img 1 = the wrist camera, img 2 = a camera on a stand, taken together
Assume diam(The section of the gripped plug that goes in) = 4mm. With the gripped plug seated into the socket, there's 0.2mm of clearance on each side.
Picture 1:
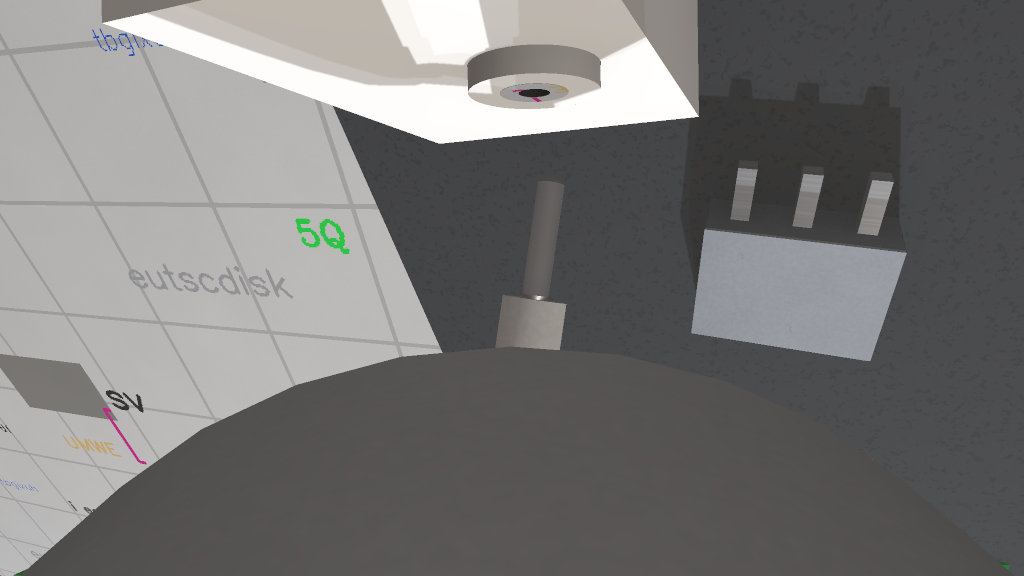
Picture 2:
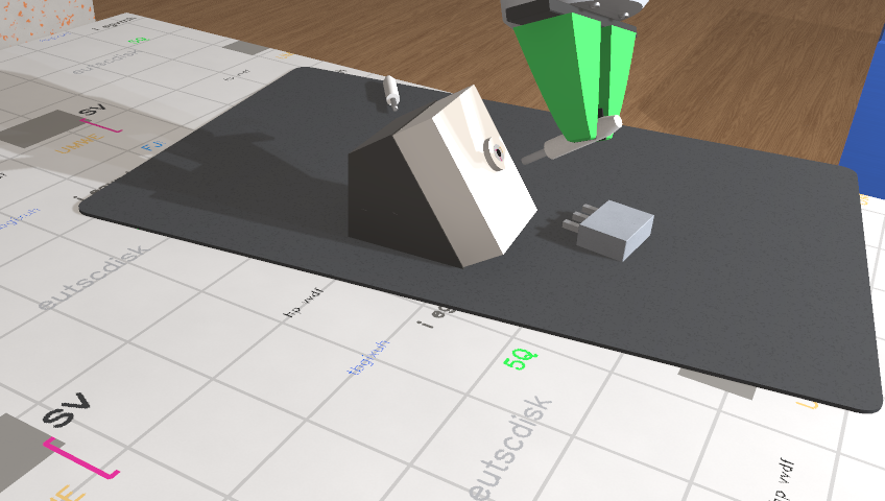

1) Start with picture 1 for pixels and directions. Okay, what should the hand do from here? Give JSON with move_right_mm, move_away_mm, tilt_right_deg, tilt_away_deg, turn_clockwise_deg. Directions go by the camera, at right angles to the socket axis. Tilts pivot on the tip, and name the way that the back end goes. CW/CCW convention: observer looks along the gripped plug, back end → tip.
{"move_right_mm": -2.3, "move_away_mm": -8.6, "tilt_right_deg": 9, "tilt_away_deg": 1, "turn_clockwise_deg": 0}
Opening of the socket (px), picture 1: x=534, y=92
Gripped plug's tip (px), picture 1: x=551, y=179
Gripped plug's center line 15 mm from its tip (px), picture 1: x=537, y=279
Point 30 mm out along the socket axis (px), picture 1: x=537, y=312
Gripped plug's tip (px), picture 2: x=523, y=161
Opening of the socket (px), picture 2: x=498, y=152
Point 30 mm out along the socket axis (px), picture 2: x=548, y=133
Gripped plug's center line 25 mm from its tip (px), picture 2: x=561, y=145
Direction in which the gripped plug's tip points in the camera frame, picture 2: [-0.69, 0.25, 0.68]
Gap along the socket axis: 1.07 cm
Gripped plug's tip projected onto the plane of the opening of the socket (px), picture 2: x=505, y=168
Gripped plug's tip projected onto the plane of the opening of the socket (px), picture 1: x=550, y=107
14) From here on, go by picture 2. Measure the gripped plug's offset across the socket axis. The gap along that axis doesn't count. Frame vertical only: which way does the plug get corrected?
Toward the top
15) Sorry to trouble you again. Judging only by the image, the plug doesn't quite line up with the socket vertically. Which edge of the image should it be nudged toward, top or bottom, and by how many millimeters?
Top, 8.8 mm
